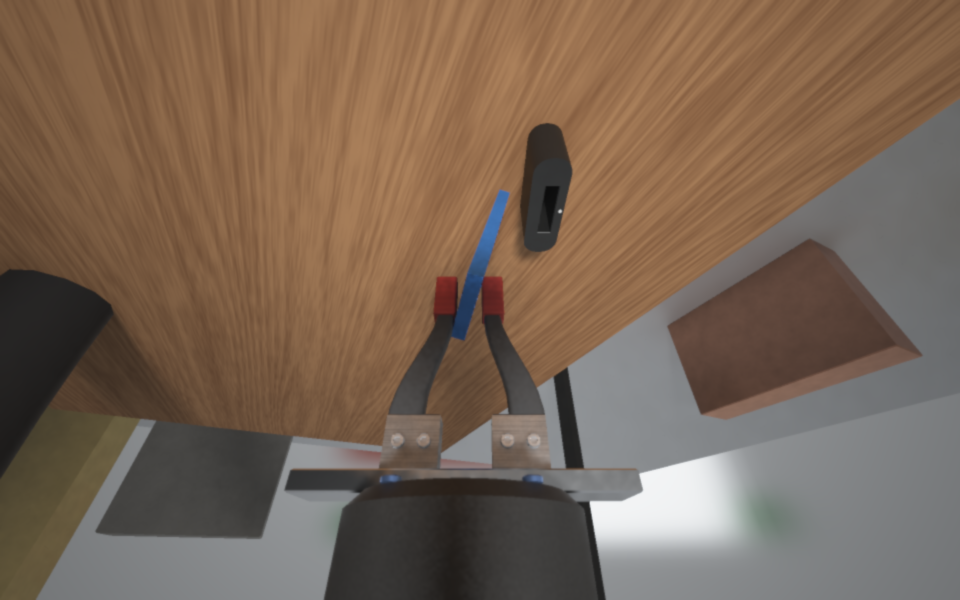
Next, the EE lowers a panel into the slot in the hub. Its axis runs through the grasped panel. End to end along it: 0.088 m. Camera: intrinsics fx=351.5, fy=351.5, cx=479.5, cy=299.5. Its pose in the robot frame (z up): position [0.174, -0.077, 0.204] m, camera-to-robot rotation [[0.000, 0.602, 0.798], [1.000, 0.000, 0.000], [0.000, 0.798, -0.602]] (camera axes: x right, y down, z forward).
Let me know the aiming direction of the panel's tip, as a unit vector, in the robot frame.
[0.29, 0.17, -0.94]
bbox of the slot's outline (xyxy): [537, 186, 559, 232]
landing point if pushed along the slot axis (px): (496, 209)
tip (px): (497, 217)
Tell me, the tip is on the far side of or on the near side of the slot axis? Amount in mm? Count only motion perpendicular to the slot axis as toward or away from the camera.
near side, 7 mm
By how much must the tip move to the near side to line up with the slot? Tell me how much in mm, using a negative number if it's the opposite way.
-7
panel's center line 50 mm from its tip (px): (482, 259)
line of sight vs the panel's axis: 24 degrees
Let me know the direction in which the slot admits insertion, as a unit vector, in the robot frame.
[0.00, 0.00, -1.00]
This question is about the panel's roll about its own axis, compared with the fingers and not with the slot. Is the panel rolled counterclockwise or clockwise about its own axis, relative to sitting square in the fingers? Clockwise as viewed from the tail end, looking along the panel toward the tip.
clockwise
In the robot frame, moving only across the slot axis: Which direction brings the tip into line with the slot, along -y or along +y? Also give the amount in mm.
+y, 30 mm
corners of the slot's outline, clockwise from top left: (545, 186), (559, 186), (549, 232), (537, 232)
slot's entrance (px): (548, 211)
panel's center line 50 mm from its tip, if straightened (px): (500, 284)
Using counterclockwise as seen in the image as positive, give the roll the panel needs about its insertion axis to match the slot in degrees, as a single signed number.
12
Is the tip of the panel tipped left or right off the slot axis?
right
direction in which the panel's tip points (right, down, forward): [0.17, -0.58, 0.80]
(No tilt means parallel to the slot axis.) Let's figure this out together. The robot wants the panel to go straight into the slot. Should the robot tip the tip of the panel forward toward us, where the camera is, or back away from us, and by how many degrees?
Forward toward us, 18 degrees.
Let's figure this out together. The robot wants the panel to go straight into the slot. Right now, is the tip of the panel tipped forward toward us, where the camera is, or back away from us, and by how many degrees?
Back away from us, 18 degrees.
